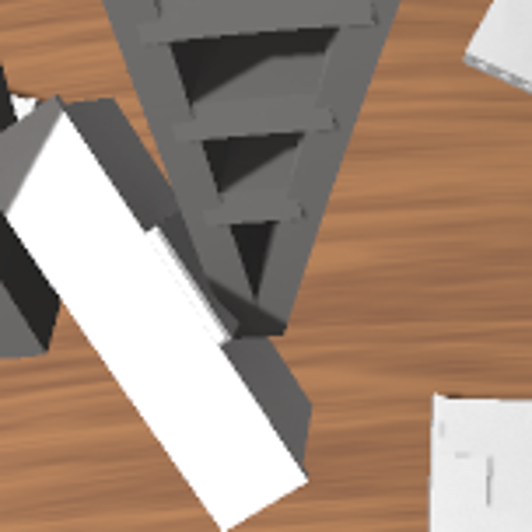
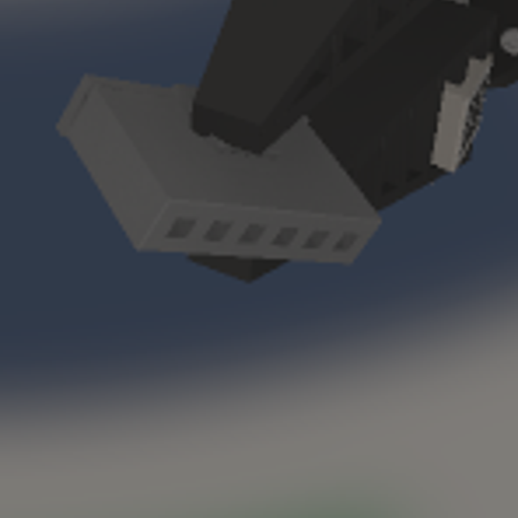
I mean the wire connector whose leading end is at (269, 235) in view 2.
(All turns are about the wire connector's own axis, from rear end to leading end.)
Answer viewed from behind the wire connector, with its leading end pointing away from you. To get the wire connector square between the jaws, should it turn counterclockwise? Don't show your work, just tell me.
no
